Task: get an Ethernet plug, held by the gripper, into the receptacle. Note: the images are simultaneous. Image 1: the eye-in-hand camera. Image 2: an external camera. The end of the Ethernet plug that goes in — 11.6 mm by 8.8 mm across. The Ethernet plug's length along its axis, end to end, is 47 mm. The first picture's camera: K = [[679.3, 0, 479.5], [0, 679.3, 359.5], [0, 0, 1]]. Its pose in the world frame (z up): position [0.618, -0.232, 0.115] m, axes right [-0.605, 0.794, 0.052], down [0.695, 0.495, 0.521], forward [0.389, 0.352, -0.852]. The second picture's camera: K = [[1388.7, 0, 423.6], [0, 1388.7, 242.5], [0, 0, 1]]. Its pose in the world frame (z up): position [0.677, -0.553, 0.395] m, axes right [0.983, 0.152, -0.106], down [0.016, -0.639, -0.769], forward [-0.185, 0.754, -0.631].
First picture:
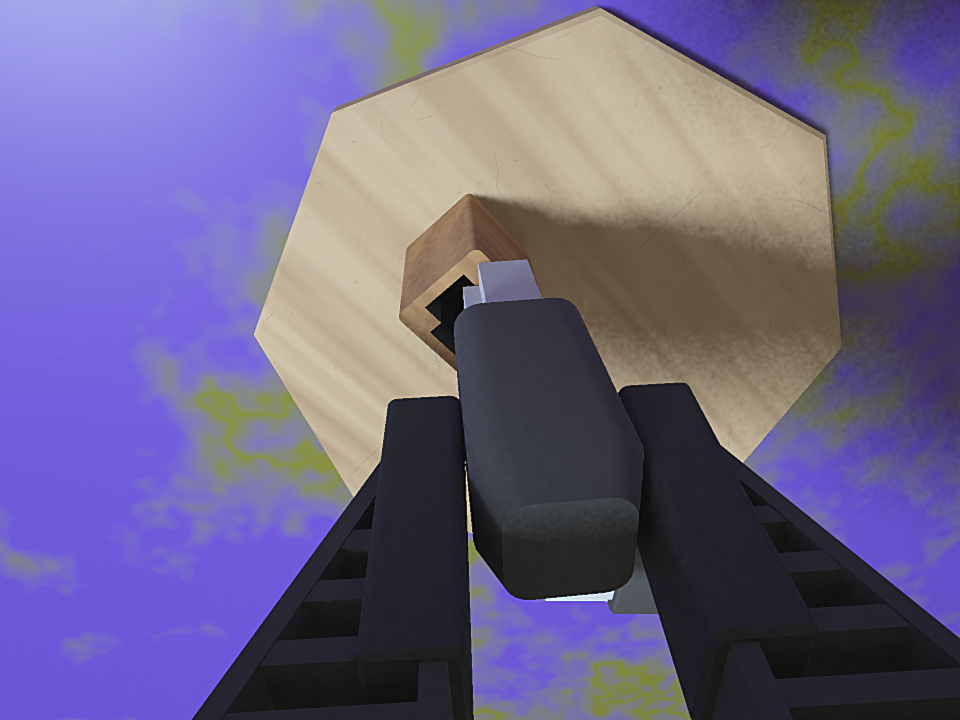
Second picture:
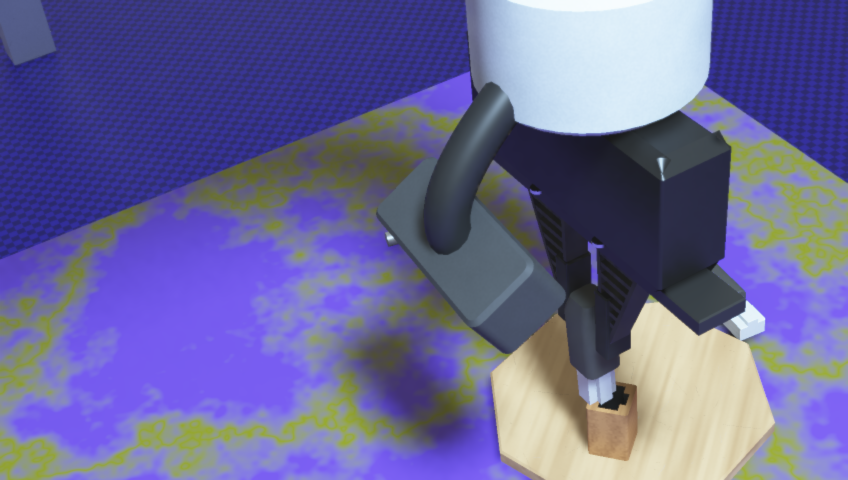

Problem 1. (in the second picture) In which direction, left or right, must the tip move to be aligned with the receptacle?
Right

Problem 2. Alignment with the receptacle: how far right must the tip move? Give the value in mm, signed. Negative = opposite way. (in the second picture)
4.9

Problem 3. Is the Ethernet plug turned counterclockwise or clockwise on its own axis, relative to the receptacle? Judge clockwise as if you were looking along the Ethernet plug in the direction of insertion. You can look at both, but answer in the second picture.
Clockwise

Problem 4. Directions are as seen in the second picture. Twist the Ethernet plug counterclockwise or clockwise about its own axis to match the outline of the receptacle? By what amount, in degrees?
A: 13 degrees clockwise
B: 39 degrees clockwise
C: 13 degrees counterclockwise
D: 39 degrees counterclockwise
D

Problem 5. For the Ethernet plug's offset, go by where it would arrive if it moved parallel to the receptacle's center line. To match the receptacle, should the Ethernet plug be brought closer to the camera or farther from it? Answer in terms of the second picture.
Closer

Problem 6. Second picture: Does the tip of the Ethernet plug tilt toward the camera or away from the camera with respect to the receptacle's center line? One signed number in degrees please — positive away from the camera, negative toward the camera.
-1

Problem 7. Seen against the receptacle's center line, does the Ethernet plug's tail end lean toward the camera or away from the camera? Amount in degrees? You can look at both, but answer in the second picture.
1 degree away
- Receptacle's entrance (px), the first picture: [474, 320]
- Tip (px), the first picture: [503, 299]
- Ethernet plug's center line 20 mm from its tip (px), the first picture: [523, 374]
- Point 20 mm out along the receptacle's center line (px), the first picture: [481, 401]
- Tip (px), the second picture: [597, 393]
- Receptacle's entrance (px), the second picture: [611, 396]
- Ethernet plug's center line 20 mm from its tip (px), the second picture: [594, 353]
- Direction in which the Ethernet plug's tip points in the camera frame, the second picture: [0.14, 0.77, 0.62]
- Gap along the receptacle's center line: 0.4 mm
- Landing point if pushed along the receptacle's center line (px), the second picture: [597, 393]
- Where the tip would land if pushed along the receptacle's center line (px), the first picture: [503, 298]

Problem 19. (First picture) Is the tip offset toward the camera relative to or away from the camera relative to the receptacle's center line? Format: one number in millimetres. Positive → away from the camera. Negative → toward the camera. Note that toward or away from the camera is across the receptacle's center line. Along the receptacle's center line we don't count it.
-2.7

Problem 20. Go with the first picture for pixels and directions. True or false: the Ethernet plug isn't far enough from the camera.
True
